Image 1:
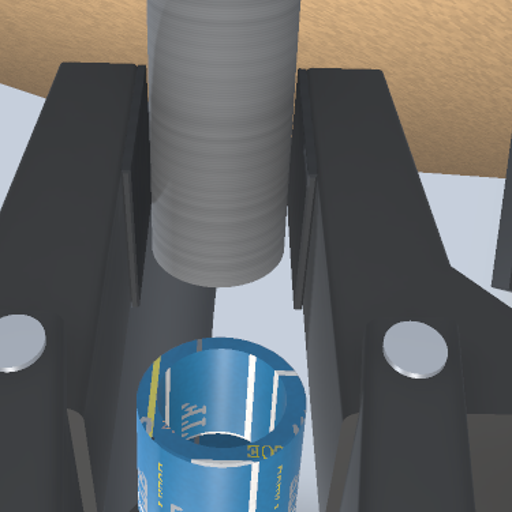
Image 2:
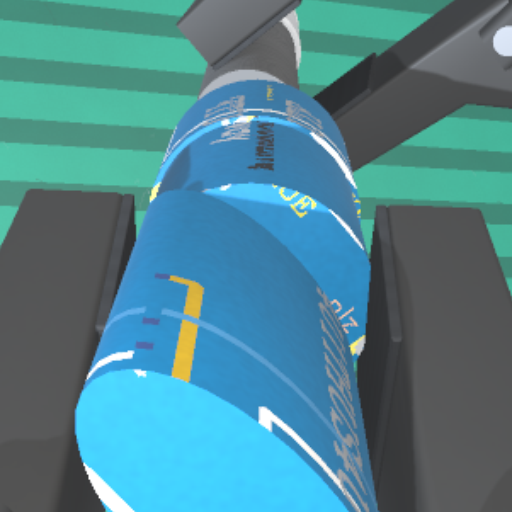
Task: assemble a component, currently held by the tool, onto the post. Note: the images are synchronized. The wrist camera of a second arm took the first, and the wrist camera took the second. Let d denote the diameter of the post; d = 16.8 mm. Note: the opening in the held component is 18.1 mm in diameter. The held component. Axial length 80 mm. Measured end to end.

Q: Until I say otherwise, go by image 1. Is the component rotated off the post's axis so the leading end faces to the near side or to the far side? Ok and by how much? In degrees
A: Far side, 1°
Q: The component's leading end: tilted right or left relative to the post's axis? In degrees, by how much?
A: Right, 1°
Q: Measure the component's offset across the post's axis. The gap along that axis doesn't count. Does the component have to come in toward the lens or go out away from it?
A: out
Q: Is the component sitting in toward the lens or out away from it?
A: in
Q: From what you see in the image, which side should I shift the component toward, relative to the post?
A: The left
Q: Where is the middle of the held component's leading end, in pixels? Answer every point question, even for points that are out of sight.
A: (221, 395)
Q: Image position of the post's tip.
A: (218, 244)
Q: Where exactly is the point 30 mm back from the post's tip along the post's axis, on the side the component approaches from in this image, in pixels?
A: (214, 412)
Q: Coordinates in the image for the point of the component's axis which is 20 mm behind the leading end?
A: (217, 492)
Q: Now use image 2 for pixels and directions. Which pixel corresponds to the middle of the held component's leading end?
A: (257, 169)
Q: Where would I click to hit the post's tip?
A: (247, 124)
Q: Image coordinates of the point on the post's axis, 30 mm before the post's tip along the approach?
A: (242, 183)
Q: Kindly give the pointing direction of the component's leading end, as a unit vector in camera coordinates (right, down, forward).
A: [-0.02, -0.35, 0.94]
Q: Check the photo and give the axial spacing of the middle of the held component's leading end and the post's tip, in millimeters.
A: 24.9 mm
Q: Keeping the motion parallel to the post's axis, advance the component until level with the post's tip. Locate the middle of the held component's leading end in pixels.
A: (259, 122)
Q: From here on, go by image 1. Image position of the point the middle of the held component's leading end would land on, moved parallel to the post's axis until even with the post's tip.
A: (225, 252)
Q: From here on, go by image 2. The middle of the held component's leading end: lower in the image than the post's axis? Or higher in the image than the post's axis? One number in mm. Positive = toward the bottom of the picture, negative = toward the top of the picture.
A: -0.3
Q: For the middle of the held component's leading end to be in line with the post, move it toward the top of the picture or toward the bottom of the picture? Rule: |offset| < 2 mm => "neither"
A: neither
